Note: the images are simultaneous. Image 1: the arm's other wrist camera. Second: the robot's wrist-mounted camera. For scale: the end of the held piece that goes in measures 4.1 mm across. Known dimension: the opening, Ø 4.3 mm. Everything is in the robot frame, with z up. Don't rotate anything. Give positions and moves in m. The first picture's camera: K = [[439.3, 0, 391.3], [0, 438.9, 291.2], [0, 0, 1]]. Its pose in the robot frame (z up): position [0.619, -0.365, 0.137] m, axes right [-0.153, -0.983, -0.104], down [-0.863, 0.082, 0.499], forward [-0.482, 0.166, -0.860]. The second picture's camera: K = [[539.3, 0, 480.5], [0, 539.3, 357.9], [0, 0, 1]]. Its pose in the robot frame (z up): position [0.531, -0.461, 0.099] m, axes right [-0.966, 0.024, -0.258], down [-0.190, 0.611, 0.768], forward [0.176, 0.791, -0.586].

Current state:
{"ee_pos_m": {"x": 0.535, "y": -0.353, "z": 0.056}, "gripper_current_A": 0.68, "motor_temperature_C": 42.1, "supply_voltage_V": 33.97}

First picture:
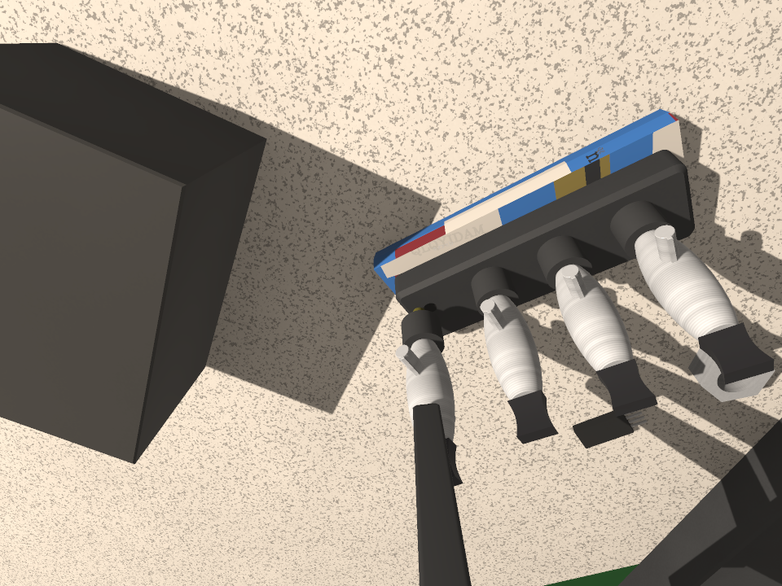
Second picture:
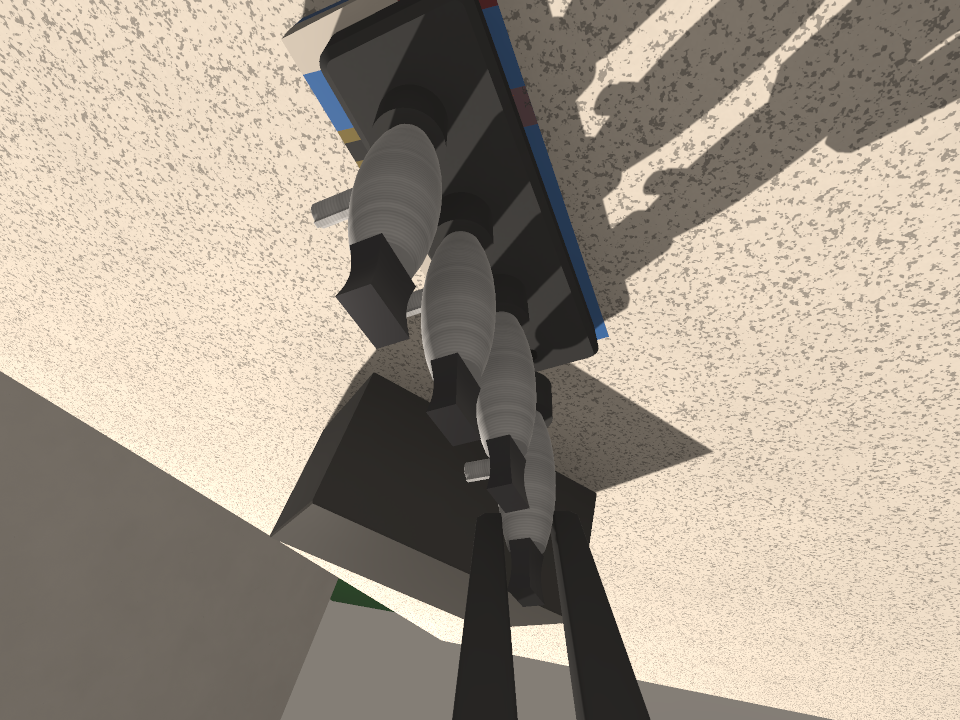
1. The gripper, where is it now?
{"x": 0.535, "y": -0.353, "z": 0.056}

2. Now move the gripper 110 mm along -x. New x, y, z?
{"x": 0.425, "y": -0.353, "z": 0.056}
